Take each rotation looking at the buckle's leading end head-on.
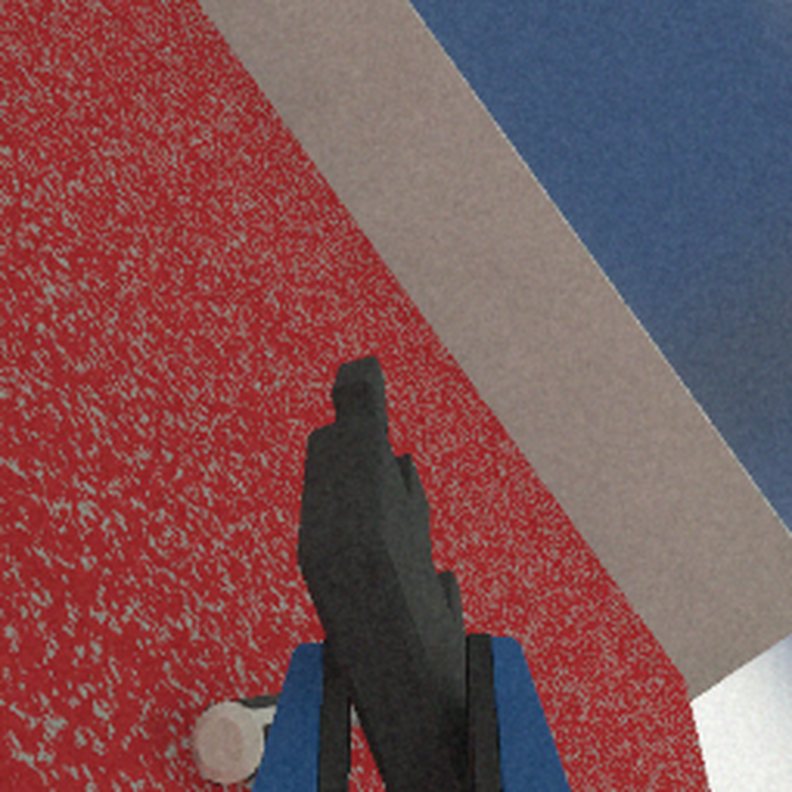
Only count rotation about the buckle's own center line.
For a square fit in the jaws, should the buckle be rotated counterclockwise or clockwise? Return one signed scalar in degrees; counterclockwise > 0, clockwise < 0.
17
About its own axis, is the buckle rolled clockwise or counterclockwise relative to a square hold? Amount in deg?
17° clockwise
